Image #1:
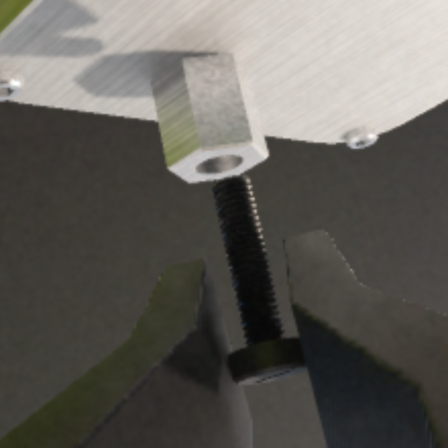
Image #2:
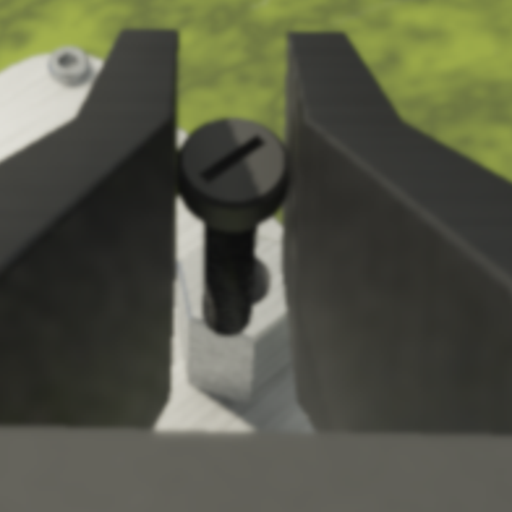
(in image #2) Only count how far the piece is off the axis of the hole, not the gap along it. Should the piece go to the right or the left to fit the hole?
It should go to the right.
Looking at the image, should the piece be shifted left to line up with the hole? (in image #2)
No
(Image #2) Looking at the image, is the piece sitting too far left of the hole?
Yes
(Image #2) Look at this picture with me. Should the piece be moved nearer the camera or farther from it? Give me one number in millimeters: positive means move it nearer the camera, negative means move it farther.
-7.0 mm
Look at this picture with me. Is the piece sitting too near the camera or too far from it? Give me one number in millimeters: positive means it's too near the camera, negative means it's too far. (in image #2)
+7.0 mm
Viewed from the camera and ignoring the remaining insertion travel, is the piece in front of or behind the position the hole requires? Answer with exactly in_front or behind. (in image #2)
in_front
